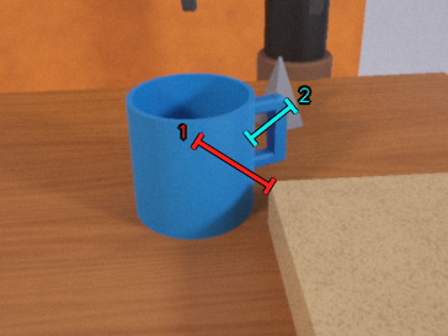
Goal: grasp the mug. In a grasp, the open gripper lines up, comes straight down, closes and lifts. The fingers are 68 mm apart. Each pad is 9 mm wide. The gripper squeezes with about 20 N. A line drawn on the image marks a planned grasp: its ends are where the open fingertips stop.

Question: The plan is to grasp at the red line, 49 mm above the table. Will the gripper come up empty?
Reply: No.
